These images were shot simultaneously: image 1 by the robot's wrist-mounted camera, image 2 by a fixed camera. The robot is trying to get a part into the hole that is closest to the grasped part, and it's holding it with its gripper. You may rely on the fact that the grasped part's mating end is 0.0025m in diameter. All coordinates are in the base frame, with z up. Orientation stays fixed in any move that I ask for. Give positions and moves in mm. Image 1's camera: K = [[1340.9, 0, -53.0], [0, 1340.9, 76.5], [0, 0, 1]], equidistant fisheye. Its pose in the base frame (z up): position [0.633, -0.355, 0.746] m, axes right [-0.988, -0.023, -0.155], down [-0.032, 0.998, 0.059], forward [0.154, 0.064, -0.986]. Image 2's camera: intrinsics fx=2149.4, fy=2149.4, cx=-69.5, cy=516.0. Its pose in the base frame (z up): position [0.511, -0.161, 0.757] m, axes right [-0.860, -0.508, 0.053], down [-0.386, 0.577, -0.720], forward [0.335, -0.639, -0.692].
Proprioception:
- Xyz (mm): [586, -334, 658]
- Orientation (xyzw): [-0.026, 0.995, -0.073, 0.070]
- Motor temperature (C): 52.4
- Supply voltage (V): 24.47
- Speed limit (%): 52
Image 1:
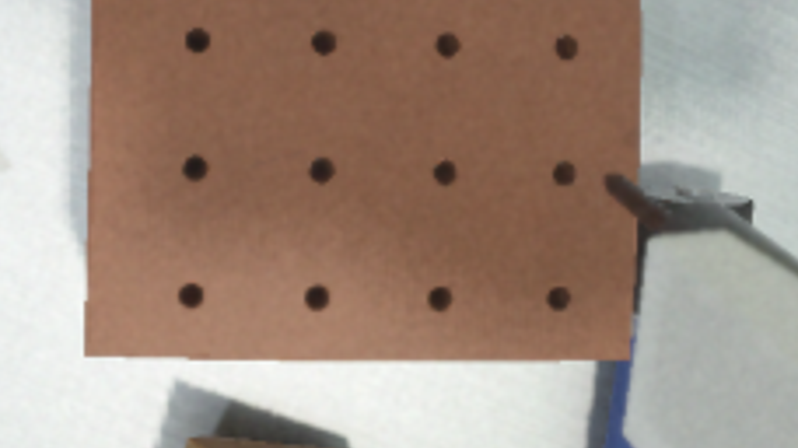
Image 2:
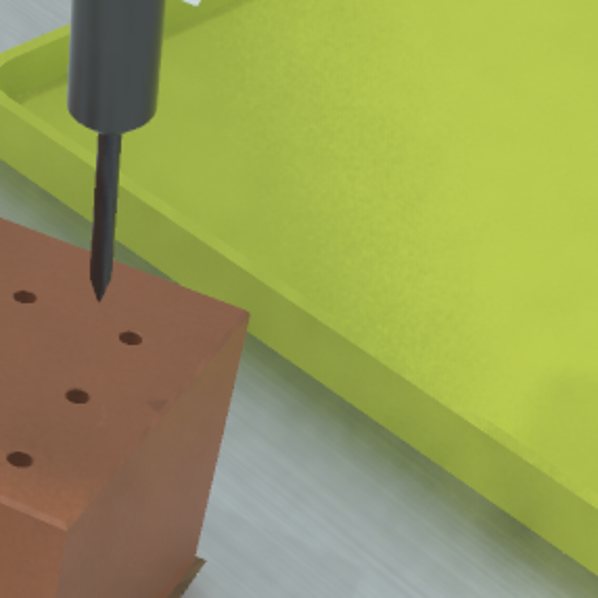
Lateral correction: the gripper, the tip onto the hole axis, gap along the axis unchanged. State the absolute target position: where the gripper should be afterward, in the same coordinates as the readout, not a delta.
[586, -334, 658]

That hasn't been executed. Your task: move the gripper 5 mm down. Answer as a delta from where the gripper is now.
[0, 0, -5]
